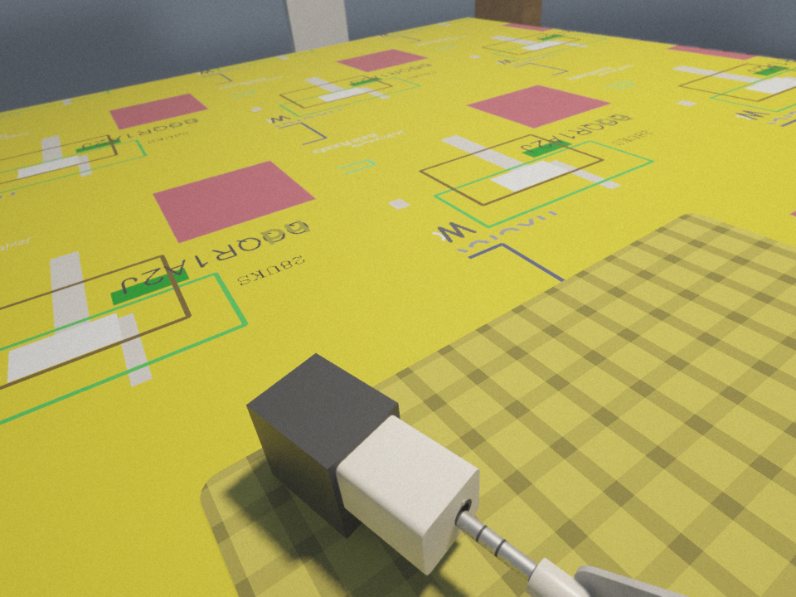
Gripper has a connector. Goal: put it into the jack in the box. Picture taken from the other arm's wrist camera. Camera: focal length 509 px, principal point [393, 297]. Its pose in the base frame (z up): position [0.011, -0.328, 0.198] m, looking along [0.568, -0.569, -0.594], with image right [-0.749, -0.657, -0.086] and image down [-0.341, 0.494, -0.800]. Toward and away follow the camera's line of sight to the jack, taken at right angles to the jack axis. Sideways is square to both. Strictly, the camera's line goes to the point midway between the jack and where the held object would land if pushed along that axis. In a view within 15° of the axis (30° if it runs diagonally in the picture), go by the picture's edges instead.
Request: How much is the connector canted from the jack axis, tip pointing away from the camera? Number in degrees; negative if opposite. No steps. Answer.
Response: +1

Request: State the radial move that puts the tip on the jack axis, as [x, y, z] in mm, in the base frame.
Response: [0.0, -2.4, -0.2]

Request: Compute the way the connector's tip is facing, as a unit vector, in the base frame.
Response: [1.00, -0.03, 0.00]

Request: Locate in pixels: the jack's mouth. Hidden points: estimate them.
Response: [463, 512]

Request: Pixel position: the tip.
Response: [459, 517]

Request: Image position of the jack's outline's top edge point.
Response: [468, 503]

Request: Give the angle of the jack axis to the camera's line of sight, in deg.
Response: 73 degrees

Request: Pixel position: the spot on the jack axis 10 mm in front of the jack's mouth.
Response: [487, 529]

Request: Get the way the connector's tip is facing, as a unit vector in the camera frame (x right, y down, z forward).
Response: [-0.73, -0.36, 0.59]

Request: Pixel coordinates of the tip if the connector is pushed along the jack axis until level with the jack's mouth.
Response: [459, 516]

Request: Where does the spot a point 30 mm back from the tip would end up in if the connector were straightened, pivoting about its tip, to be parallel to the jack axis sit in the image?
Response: [537, 572]

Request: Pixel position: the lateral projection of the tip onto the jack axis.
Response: [463, 512]

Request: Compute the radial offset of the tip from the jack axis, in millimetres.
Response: 2.4 mm
